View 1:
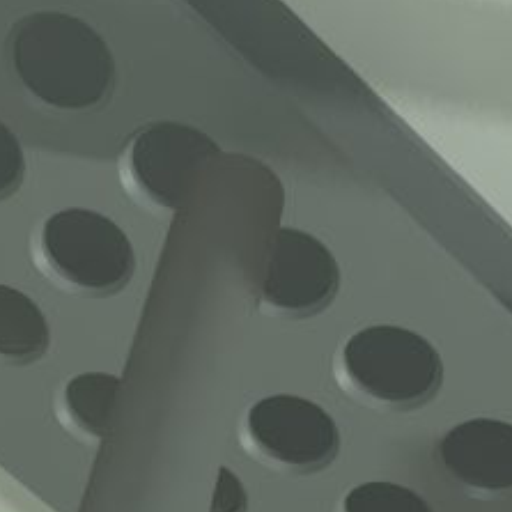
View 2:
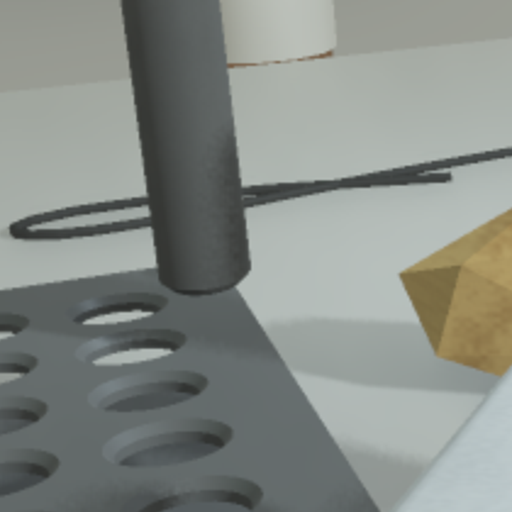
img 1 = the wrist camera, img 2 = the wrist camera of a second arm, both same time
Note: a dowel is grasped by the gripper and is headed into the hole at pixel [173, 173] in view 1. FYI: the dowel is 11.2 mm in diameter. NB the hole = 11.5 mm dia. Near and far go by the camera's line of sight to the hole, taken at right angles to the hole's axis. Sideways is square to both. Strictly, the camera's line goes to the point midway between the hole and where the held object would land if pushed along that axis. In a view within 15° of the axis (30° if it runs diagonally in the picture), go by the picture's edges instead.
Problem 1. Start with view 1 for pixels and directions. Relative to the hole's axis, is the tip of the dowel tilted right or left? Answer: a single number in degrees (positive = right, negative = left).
-6
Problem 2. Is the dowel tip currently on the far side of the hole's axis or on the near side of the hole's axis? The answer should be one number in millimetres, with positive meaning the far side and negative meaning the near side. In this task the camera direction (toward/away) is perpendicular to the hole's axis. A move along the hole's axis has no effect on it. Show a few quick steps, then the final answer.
View 1: tip at x=235, y=187, hole at x=173, y=173
View 2: tip at x=206, y=281, hole at x=131, y=346
Let g be the gap along the axis, d the offset away from view 1's camera, and s the offset to the right in view 1
s ≈ 7.0 mm
In view 1 it looks -1.8 mm out along the axis: 0.58 g + 0.82 d - 0.03 s = -1.8
In view 2 it looks 6.6 mm out along the axis: 0.95 g - 0.12 d - 0.27 s = 6.6
Solving: g = 8.0 mm, d = -7.6 mm
Answer: -7.6
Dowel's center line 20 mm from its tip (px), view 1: x=201, y=308
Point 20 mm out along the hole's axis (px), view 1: x=124, y=269
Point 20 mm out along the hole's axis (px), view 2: x=112, y=190
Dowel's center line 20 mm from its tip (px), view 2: x=186, y=128
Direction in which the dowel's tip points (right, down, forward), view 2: [0.04, 0.94, 0.33]
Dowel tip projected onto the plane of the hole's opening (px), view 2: x=212, y=342
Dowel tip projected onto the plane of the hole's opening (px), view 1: x=252, y=150
